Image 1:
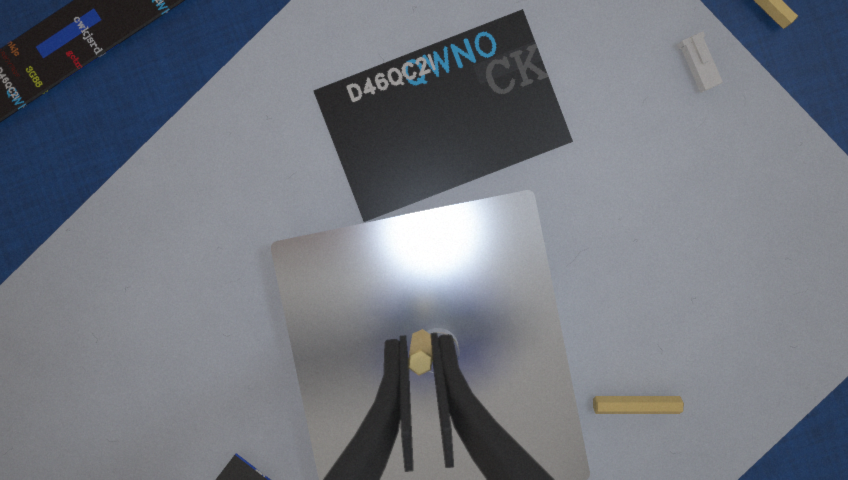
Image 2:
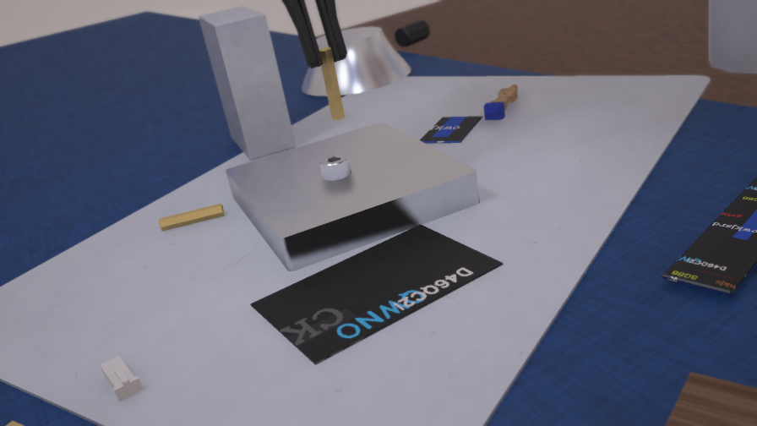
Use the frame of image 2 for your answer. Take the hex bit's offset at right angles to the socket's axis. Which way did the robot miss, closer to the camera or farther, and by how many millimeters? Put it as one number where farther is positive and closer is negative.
-8 mm

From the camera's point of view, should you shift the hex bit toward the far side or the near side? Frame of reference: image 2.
The far side

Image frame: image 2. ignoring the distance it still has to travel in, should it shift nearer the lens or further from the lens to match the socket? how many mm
further from the lens, 8 mm

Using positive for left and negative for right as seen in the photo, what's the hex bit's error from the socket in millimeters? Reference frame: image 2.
-6 mm

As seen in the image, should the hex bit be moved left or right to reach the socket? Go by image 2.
Left

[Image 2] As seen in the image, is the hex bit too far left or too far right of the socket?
Too far right
